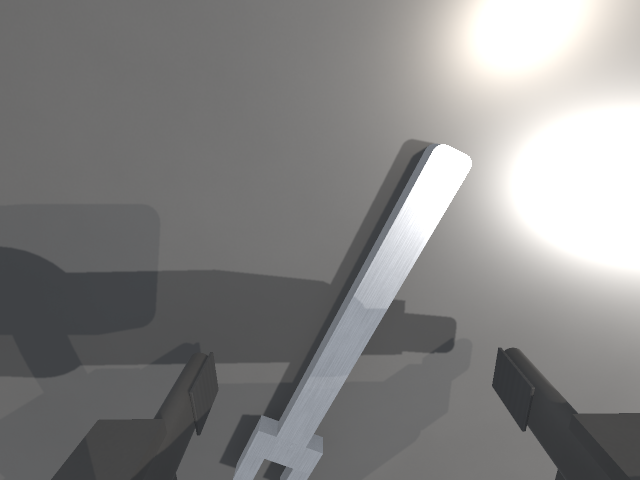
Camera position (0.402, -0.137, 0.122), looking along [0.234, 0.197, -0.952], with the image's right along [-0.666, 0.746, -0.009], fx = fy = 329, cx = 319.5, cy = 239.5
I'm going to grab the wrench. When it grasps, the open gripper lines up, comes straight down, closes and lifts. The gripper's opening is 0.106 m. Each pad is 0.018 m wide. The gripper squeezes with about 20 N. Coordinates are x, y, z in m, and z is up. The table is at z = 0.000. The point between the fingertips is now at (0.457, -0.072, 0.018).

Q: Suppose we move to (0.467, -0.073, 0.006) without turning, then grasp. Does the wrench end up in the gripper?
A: Yes

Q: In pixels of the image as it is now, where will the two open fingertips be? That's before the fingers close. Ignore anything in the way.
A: (209, 364) and (460, 360)
